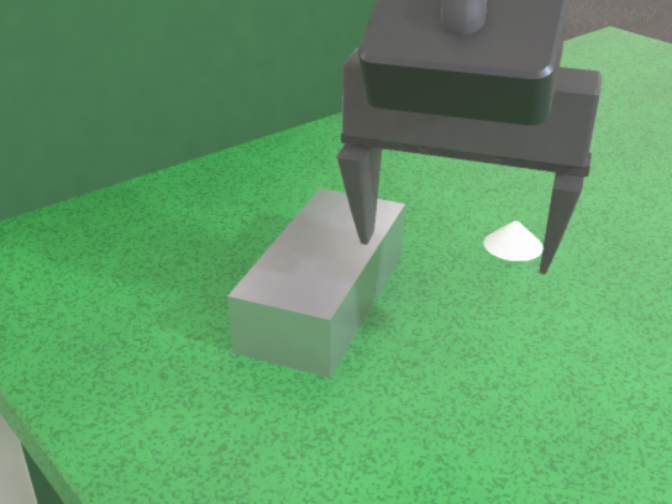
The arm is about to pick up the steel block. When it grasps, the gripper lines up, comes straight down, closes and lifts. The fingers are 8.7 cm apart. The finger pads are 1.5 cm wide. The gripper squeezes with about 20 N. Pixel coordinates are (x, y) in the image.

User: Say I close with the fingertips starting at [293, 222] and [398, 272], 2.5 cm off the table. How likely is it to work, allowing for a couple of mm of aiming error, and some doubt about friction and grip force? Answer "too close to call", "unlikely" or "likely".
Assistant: unlikely
